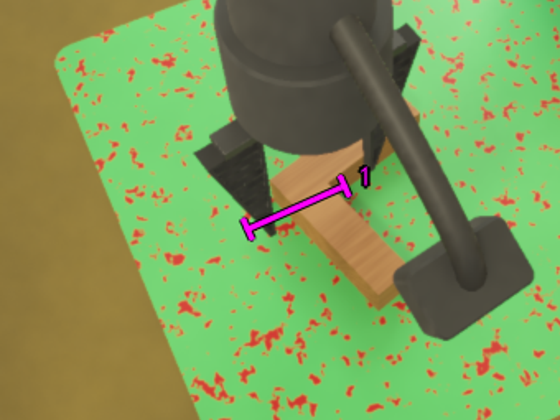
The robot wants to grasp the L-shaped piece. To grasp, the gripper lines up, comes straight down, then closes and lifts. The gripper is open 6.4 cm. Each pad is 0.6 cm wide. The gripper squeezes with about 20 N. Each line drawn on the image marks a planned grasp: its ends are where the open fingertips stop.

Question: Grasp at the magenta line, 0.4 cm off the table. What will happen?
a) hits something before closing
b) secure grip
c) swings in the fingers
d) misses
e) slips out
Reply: a
